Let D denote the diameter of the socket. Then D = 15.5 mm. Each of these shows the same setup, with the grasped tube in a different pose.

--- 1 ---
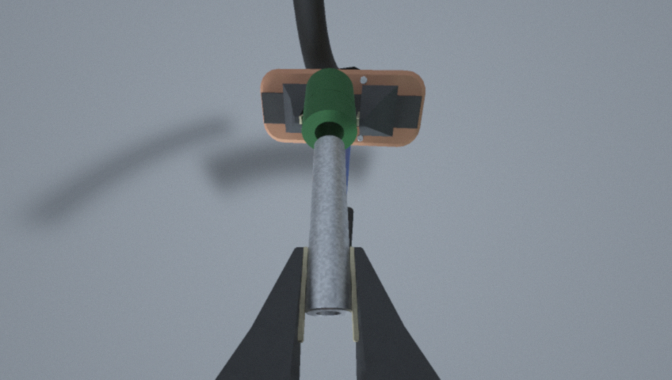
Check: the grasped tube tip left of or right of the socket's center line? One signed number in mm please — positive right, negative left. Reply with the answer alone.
0.0
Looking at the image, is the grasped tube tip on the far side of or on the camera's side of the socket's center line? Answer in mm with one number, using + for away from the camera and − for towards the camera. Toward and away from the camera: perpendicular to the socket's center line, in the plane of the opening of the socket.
0.0
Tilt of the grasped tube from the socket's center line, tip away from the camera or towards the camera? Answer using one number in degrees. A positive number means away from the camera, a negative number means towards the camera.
0.0
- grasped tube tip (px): x=329, y=147
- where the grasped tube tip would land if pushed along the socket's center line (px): x=329, y=133
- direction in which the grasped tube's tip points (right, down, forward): [-0.01, -0.82, 0.58]
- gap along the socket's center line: 10.1 mm

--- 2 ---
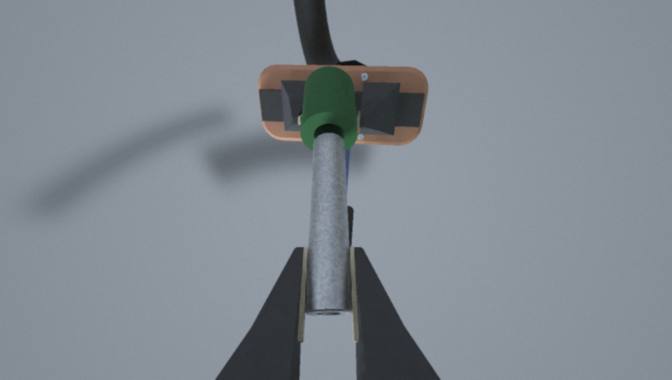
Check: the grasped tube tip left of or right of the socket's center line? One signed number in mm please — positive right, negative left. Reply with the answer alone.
0.0
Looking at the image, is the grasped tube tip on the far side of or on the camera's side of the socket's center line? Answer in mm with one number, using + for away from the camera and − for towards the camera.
0.0
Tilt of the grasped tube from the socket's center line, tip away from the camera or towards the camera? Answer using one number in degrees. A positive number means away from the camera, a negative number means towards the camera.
0.0
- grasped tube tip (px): x=329, y=144
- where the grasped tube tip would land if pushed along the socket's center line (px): x=329, y=135
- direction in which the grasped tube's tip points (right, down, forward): [-0.01, -0.84, 0.55]
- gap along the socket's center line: 6.3 mm

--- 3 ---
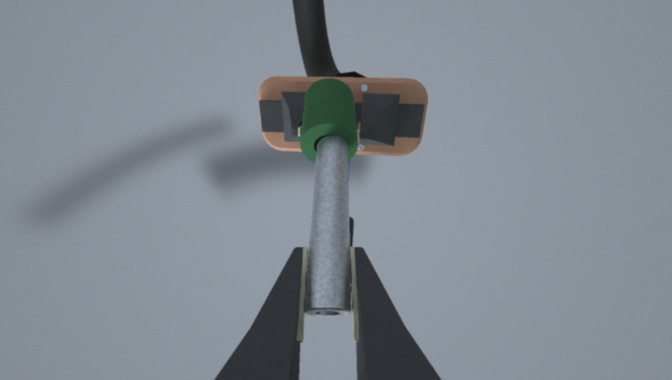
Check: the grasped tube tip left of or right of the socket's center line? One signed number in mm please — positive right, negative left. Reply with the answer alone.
1.6
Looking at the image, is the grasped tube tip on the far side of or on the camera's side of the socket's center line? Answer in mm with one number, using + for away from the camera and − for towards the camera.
-0.6
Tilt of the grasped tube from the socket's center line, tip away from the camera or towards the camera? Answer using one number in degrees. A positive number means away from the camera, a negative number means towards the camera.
0.1
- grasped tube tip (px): x=332, y=147
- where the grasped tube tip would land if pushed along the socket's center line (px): x=332, y=145
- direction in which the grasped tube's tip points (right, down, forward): [0.01, -0.82, 0.58]
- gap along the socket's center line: 1.0 mm

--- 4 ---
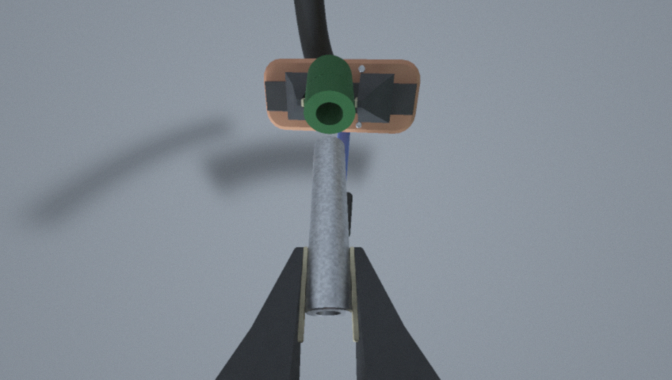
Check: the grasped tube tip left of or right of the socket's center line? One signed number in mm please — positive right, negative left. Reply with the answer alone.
0.0
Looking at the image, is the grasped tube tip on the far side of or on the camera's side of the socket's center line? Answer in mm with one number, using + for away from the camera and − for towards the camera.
0.0
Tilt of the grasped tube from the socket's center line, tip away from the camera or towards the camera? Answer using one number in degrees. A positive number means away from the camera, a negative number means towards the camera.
0.2
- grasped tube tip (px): x=329, y=147
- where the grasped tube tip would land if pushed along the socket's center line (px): x=329, y=114
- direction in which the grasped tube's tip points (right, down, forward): [-0.01, -0.81, 0.58]
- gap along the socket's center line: 26.5 mm

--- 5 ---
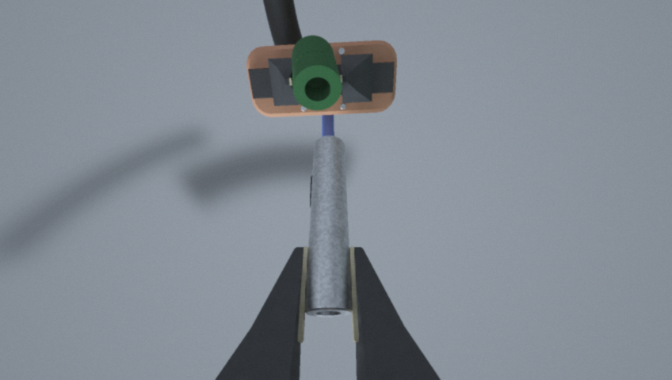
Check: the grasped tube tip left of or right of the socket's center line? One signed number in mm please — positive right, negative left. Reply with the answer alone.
1.6
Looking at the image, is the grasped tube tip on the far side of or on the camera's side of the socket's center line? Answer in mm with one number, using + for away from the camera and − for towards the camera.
3.5
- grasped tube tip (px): x=329, y=147
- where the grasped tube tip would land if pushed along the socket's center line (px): x=321, y=94
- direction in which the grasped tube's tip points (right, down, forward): [-0.01, -0.82, 0.58]
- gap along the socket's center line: 45.3 mm

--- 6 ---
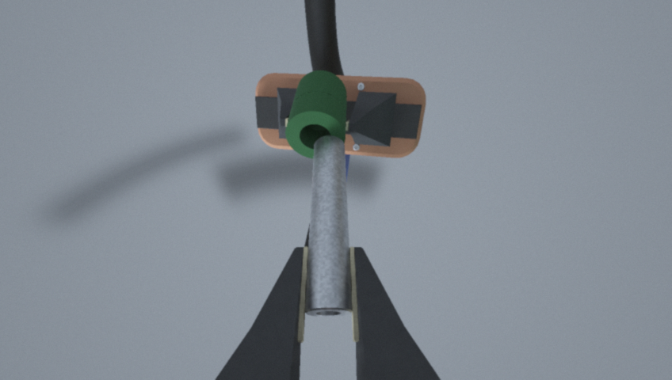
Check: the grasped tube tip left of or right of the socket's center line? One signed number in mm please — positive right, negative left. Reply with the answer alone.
7.4
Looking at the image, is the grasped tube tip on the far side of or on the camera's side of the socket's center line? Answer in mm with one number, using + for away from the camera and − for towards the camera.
4.3
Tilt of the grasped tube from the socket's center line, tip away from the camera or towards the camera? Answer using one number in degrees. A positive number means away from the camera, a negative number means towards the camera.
-2.6
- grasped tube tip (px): x=329, y=147
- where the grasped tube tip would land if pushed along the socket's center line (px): x=329, y=146
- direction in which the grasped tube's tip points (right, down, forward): [-0.01, -0.82, 0.58]
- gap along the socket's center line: 0.8 mm

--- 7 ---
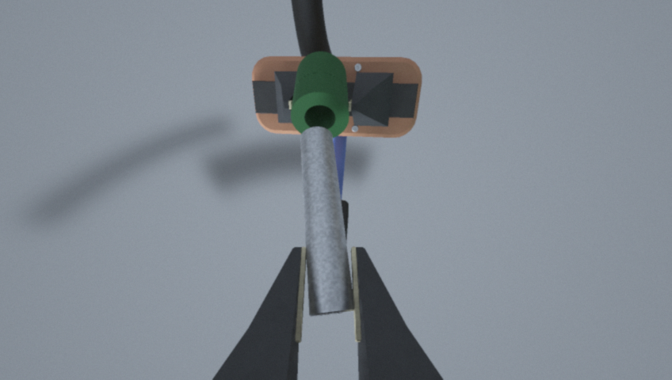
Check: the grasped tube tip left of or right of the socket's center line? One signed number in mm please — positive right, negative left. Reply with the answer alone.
-1.3
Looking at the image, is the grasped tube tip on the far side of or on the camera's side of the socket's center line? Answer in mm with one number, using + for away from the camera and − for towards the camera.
1.7
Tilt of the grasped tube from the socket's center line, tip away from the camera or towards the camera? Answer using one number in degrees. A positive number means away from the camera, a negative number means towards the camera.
-6.7
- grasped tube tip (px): x=316, y=138
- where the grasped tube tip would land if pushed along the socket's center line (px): x=317, y=121
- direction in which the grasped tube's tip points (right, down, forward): [-0.11, -0.88, 0.47]
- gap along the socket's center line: 12.4 mm

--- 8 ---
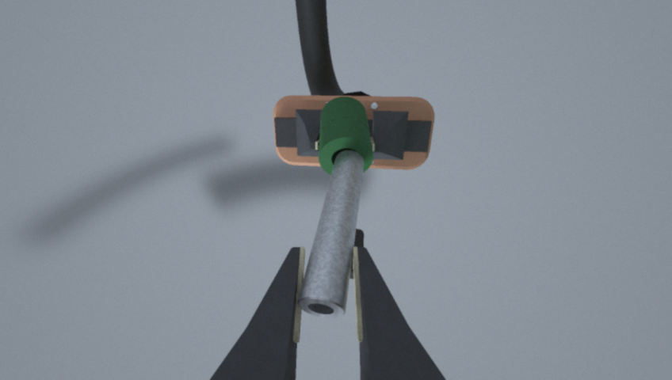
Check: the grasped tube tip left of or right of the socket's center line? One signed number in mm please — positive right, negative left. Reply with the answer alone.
1.8
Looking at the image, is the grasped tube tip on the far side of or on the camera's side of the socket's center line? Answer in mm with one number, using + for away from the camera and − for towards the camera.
0.5
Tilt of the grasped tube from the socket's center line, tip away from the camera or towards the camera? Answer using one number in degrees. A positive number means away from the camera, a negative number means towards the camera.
7.2
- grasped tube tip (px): x=349, y=162
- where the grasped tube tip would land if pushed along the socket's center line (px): x=349, y=159
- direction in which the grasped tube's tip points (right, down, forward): [0.16, -0.69, 0.71]
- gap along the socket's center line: 2.0 mm
